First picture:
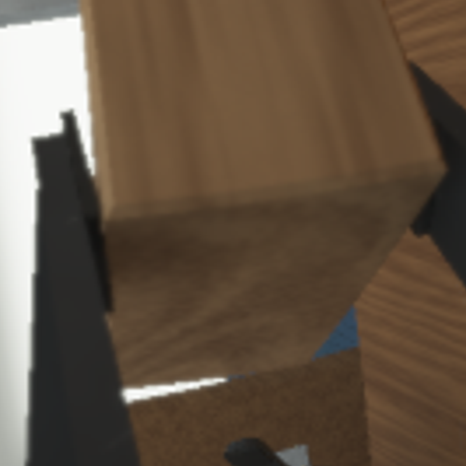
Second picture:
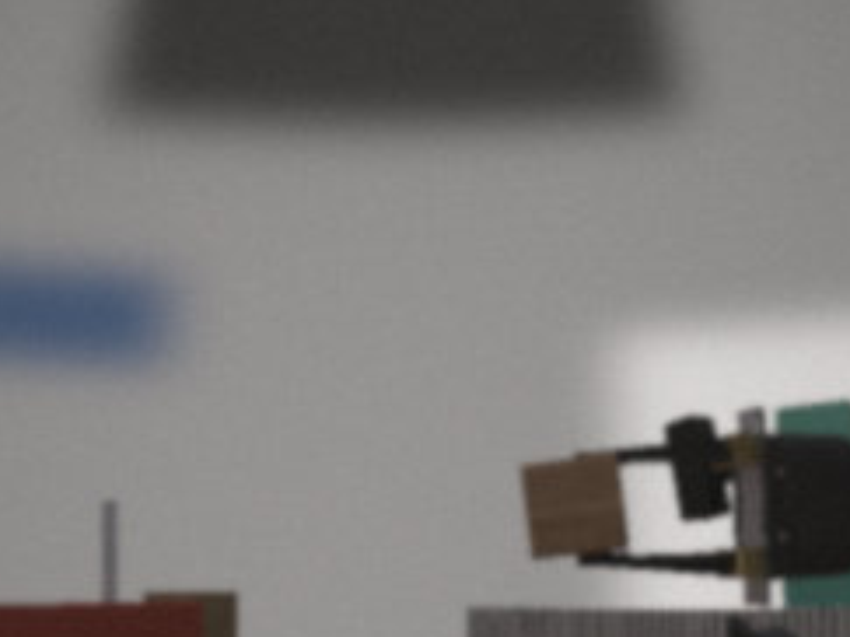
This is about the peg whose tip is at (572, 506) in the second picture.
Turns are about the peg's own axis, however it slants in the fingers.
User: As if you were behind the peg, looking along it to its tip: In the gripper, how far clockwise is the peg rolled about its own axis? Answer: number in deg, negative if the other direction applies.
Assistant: +6
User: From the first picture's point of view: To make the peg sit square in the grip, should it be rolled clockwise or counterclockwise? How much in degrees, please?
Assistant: counterclockwise, 6°
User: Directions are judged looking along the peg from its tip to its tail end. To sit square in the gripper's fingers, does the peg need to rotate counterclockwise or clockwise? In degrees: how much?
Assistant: clockwise, 6°
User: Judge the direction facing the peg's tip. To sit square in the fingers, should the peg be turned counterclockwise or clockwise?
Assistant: clockwise
